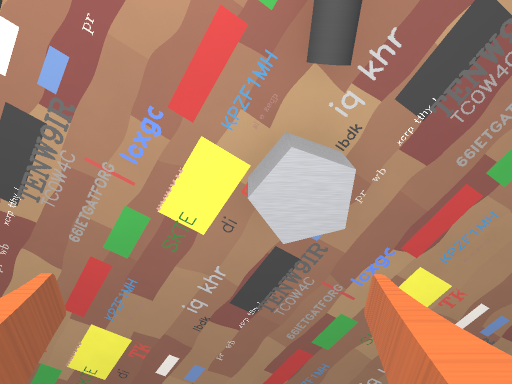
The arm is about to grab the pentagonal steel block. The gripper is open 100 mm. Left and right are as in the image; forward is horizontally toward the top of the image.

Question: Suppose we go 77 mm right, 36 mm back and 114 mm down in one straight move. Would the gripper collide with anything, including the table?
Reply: Yes
